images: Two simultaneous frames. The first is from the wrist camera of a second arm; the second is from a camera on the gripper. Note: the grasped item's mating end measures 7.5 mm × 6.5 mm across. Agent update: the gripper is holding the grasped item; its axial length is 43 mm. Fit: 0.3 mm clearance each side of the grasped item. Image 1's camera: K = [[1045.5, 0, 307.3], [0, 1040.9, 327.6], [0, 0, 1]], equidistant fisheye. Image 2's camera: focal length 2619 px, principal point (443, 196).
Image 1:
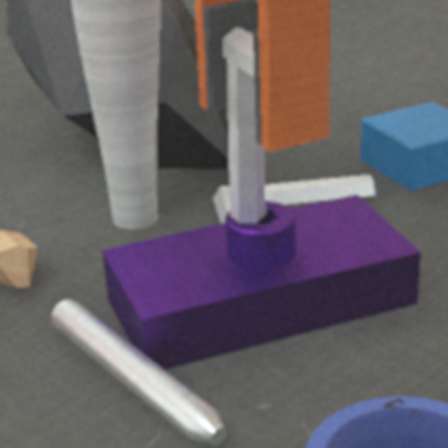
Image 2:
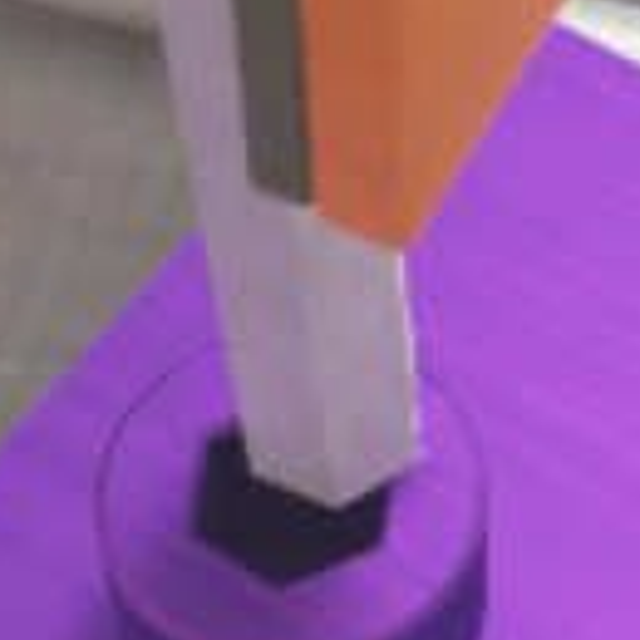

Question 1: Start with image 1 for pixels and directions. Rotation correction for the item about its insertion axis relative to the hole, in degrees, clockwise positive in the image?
+8
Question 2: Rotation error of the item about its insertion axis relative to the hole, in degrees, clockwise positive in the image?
-8
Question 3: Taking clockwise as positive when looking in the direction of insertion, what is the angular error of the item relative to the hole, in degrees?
-8°
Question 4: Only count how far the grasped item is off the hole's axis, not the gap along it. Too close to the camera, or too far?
Too close.
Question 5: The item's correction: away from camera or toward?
Away from the camera.
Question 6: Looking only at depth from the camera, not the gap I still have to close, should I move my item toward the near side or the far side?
Toward the far side.
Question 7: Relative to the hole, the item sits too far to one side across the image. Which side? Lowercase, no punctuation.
left
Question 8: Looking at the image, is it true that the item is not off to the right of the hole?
Yes
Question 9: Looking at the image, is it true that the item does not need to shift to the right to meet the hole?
No
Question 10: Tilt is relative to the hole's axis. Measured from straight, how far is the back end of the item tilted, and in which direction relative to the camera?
4°, toward the camera
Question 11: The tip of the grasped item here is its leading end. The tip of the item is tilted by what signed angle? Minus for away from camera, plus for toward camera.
-4°
